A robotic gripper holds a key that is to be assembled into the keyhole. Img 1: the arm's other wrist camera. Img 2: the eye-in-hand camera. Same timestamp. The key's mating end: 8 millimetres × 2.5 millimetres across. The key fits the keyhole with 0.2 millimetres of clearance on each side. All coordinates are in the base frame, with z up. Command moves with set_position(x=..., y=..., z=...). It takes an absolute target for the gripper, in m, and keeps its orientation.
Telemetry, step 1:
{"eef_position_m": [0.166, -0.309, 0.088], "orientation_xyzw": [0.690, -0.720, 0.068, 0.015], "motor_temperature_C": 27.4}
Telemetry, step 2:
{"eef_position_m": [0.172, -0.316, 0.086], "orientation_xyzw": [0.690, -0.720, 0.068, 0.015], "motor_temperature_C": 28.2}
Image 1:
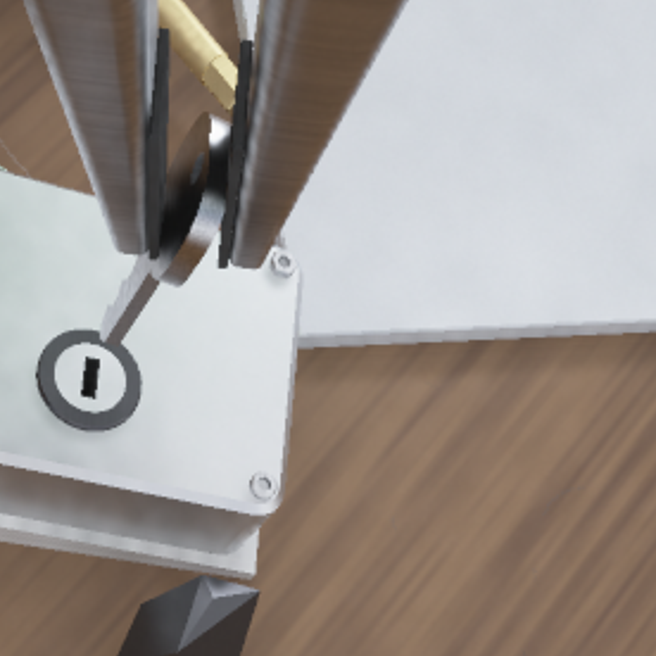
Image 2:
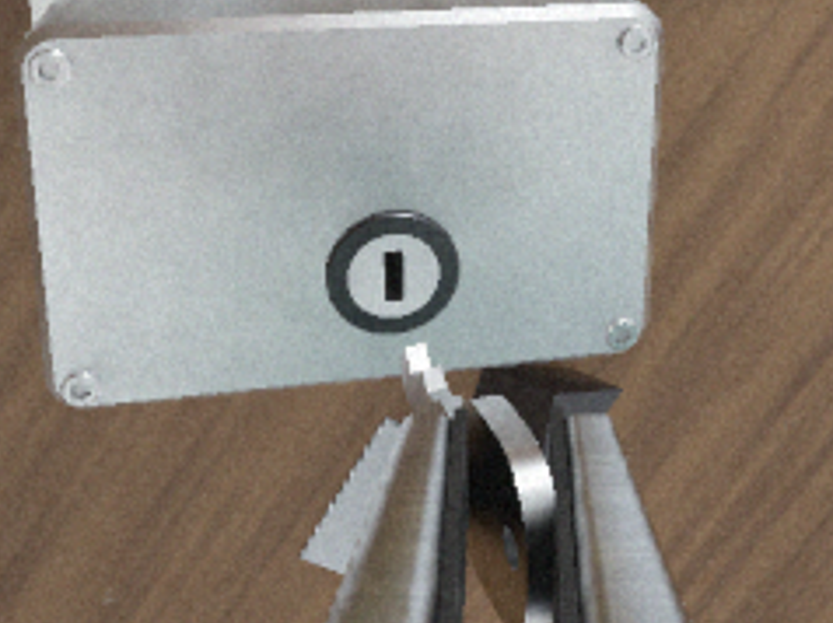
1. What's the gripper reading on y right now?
-0.316 m
